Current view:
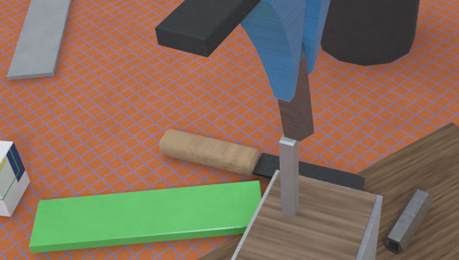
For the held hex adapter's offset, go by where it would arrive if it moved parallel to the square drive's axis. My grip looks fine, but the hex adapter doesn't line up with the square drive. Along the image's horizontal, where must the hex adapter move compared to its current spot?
To the left of it.

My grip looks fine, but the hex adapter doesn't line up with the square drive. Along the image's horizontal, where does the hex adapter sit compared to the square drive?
To the right of it.

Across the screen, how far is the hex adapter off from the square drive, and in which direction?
4.0 mm to the right

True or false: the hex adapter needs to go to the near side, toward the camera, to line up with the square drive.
False

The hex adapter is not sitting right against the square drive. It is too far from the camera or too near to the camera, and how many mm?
Too near to the camera, by 1.5 mm.

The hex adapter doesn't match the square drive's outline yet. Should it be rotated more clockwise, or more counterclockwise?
It should be rotated more counterclockwise.

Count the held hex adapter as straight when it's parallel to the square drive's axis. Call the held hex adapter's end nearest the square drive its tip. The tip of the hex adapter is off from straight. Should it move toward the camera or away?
toward

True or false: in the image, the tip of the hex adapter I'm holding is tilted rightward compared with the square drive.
True

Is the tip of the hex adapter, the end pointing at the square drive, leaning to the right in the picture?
Yes

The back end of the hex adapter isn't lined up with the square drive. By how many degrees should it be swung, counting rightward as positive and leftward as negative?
+5°
